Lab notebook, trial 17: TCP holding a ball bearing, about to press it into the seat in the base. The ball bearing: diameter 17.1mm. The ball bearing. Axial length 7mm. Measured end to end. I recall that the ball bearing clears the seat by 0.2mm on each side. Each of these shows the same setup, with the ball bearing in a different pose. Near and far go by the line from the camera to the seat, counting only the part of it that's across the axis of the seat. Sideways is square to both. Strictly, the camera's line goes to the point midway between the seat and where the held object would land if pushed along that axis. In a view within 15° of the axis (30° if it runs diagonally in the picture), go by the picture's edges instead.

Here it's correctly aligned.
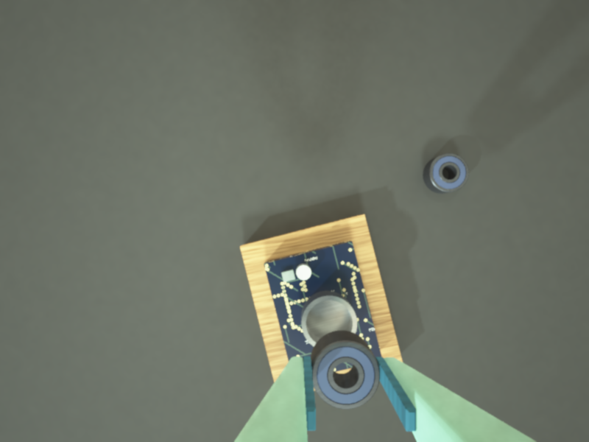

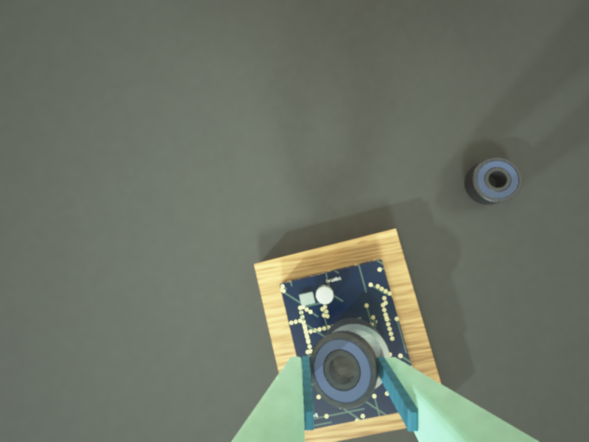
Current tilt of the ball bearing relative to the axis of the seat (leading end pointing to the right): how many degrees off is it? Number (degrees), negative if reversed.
+10.0

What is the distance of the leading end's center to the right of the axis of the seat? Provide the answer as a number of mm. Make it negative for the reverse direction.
-3

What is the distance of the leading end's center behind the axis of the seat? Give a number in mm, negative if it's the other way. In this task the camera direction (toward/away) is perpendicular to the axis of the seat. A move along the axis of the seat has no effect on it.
-4

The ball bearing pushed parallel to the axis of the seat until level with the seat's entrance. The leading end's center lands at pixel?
(342, 347)

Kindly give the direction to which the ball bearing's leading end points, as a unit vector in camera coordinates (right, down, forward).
[0.32, 0.26, 0.91]

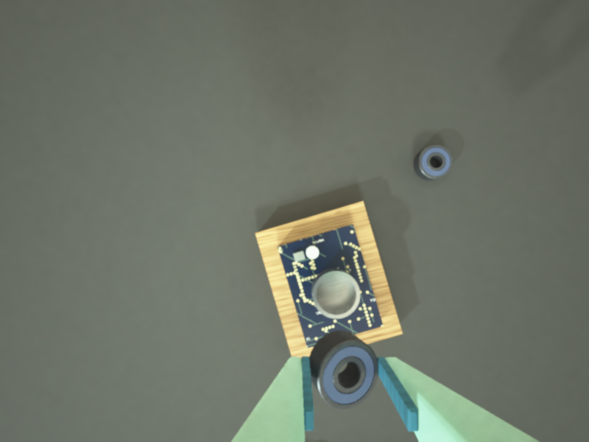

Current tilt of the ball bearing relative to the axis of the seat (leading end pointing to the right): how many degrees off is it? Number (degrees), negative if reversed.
-17.0

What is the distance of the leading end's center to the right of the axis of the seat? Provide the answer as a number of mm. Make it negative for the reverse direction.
-8

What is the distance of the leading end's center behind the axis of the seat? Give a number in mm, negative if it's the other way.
+3

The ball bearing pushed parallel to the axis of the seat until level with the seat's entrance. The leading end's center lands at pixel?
(322, 308)

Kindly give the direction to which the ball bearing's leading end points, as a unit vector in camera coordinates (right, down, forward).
[-0.31, 0.00, 0.95]

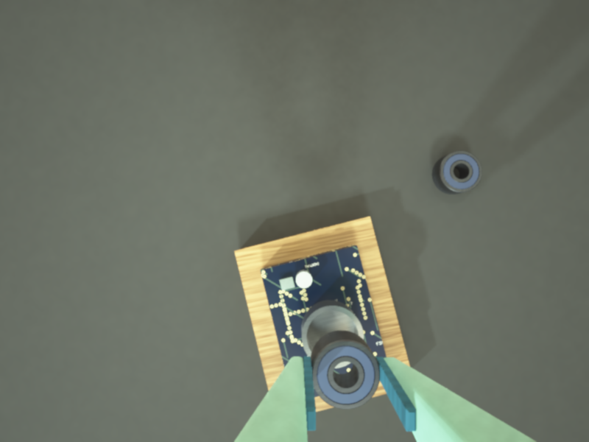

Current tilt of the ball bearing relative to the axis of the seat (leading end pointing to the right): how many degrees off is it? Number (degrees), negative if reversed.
-0.2

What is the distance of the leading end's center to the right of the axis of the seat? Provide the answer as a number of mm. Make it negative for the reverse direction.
0

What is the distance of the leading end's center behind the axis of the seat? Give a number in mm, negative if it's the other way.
0

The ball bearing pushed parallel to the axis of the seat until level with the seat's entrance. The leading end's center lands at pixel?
(332, 336)

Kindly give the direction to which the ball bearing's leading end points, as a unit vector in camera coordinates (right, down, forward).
[0.00, 0.03, 1.00]

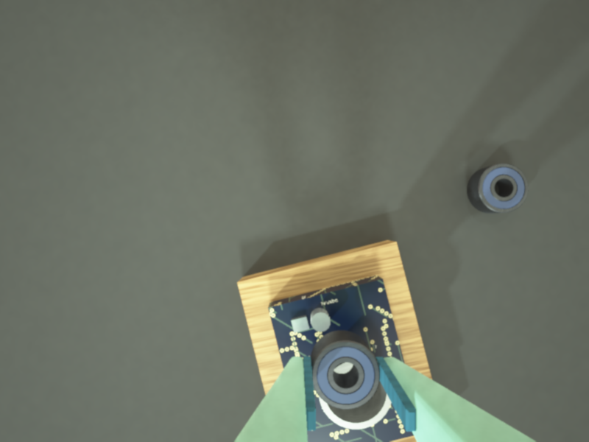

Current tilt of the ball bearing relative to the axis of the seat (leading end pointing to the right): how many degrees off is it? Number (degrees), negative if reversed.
0.0

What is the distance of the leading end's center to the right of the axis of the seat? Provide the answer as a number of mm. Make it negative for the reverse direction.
-1

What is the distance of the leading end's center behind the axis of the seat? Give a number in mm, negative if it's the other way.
-11

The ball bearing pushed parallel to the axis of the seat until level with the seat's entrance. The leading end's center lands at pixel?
(339, 356)

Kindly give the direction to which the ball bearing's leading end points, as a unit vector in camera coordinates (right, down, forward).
[0.01, 0.01, 1.00]

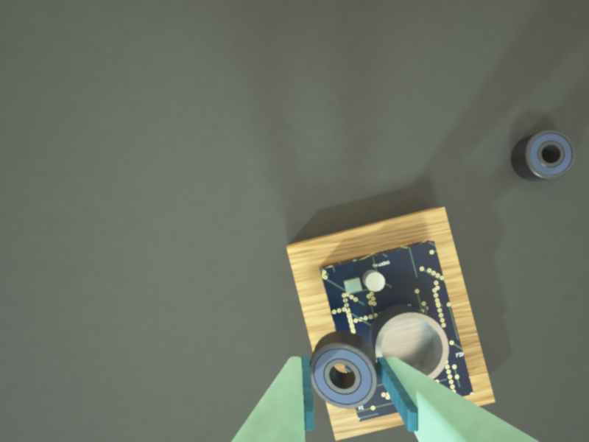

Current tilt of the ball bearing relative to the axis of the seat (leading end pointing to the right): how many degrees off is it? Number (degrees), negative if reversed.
+13.4

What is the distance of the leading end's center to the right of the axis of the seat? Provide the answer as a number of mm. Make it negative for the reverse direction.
-18

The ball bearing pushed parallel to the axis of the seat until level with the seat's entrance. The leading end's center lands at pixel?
(341, 353)

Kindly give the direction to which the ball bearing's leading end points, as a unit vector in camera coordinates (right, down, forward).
[0.24, -0.07, 0.97]
